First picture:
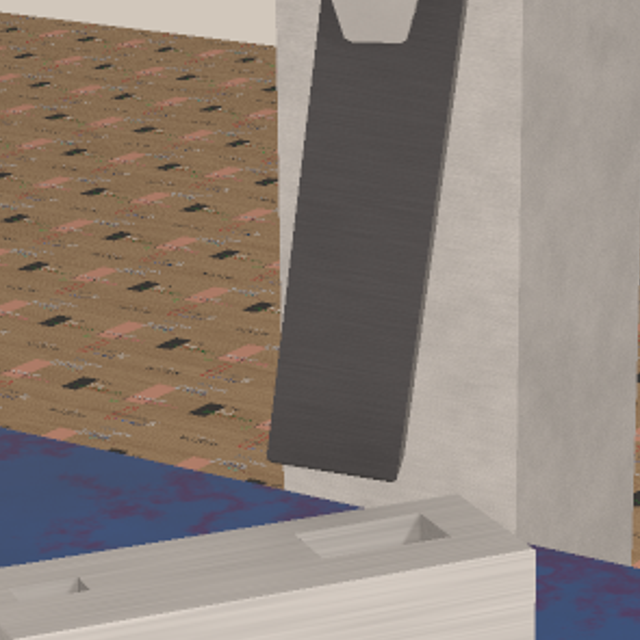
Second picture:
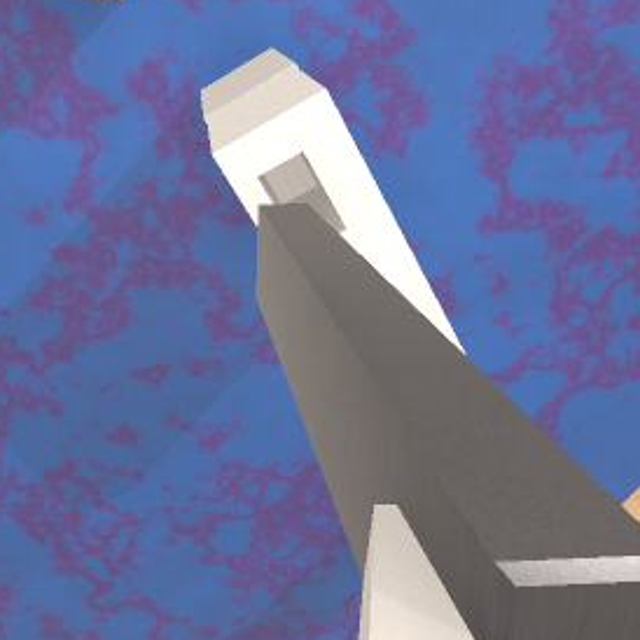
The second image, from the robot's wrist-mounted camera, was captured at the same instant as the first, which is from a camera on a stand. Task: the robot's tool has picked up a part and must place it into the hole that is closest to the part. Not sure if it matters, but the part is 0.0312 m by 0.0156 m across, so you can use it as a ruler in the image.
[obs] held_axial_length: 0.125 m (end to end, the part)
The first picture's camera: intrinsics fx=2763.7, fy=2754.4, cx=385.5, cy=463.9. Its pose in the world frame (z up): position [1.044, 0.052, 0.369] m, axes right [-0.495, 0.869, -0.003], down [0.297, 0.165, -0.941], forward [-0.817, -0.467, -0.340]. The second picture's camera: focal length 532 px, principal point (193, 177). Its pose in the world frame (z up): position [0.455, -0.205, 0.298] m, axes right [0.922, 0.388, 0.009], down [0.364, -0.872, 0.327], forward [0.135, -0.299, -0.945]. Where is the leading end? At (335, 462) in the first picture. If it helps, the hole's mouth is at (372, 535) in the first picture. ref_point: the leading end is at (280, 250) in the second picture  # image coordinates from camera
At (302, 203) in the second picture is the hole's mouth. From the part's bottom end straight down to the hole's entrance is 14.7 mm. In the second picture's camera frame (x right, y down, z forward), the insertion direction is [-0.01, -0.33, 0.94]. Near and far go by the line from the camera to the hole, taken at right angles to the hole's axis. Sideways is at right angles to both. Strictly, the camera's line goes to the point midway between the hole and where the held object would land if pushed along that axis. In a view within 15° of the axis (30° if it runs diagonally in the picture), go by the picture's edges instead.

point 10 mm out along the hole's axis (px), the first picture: (372, 495)
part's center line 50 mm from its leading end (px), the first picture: (360, 265)
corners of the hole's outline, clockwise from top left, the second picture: (256, 177), (303, 151), (347, 229), (302, 253)
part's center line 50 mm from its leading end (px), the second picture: (325, 323)
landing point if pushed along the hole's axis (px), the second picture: (273, 230)
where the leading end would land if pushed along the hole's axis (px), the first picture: (335, 519)
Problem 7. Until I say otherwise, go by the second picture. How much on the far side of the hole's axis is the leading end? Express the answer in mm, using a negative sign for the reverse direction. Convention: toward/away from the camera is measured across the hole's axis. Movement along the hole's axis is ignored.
5.1
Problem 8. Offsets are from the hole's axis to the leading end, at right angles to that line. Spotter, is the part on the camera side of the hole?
No
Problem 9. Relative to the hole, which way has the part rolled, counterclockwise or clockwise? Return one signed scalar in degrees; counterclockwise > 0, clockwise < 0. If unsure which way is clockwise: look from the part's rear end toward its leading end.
-31.2
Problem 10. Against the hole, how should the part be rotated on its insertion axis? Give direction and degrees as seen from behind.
Anticlockwise 31.2°
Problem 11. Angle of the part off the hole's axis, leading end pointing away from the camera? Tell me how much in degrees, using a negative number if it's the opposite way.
6.1
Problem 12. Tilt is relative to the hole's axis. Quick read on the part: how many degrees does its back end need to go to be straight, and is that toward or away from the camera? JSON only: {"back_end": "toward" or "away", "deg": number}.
{"back_end": "away", "deg": 6.1}
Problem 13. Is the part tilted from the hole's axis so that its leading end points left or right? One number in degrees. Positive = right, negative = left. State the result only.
-5.1
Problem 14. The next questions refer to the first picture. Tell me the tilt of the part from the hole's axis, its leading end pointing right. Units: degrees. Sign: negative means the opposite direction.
-7.4
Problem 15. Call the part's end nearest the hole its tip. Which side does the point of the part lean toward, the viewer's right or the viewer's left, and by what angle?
The viewer's left, 7.4°
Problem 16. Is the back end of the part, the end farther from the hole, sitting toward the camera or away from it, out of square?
Toward the camera
